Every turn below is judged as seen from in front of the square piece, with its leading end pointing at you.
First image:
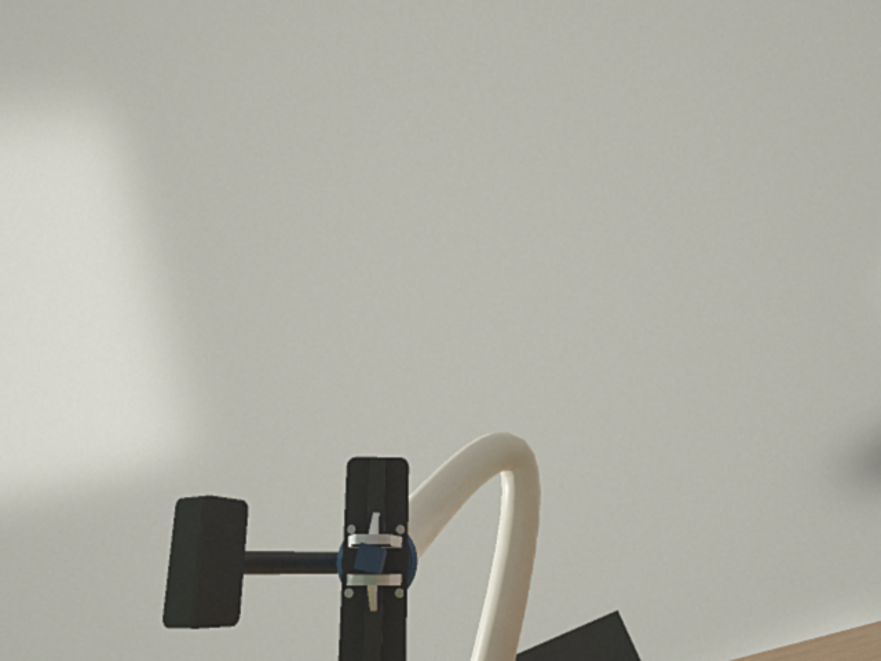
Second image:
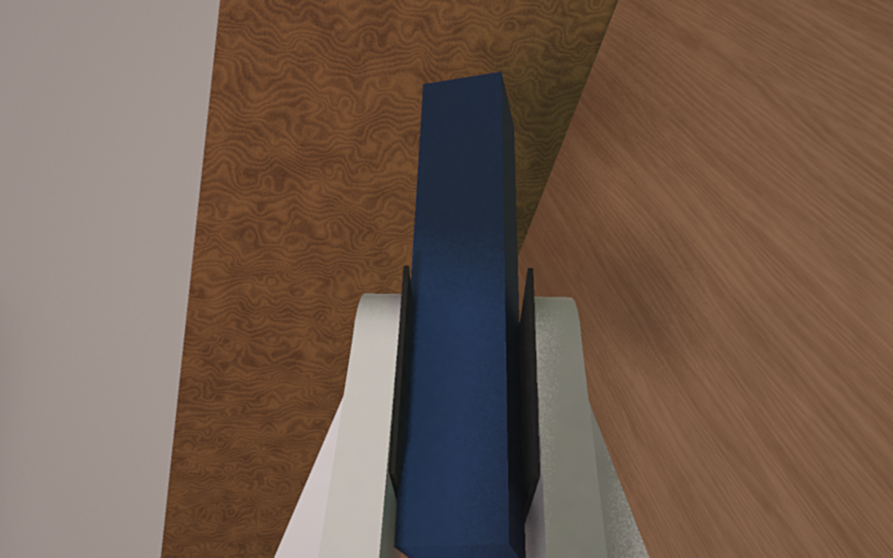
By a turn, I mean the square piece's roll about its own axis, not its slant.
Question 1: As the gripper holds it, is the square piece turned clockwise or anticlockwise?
clockwise
